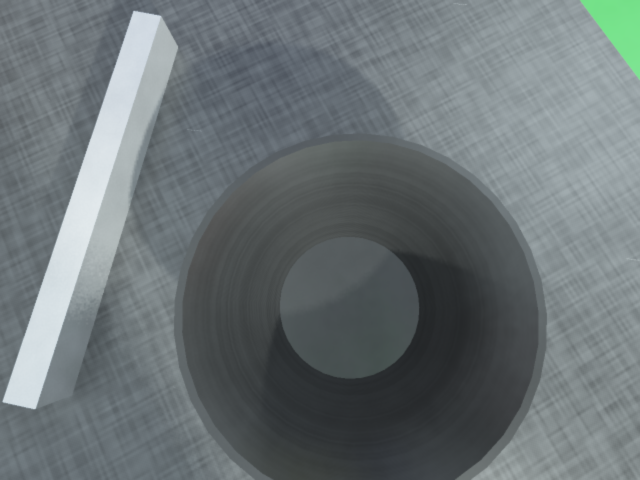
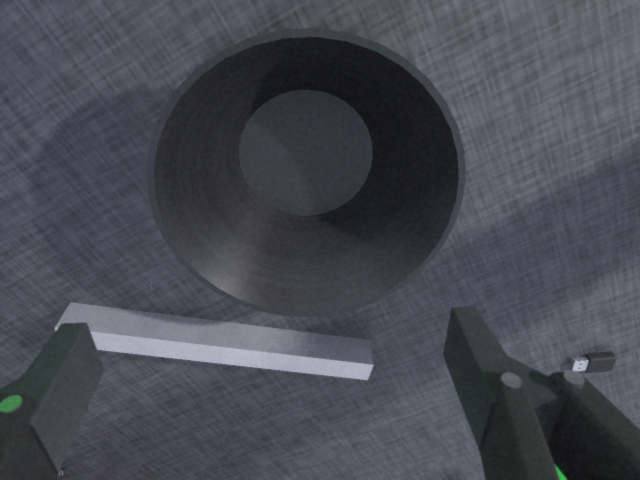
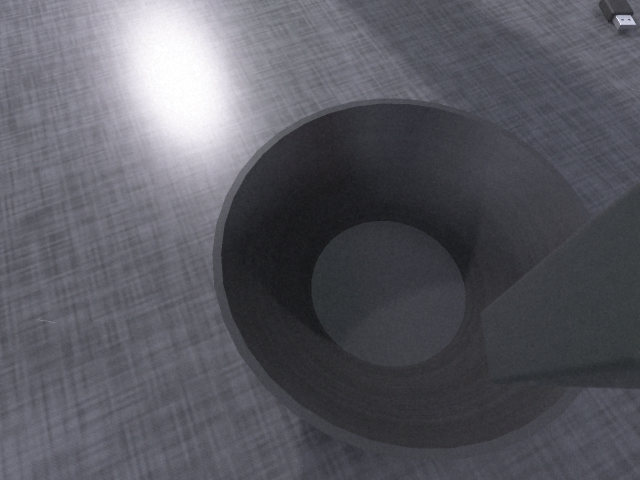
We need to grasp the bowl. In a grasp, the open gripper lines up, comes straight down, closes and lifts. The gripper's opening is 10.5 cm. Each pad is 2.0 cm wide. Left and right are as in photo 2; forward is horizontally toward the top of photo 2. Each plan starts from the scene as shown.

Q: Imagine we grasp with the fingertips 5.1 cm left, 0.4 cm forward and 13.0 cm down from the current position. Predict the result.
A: It swings in the fingers, since they grip too far from its center of mass.

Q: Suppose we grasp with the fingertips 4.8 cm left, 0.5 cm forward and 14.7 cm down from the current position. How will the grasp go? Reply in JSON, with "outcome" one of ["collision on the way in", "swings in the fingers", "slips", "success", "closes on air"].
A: {"outcome": "swings in the fingers"}
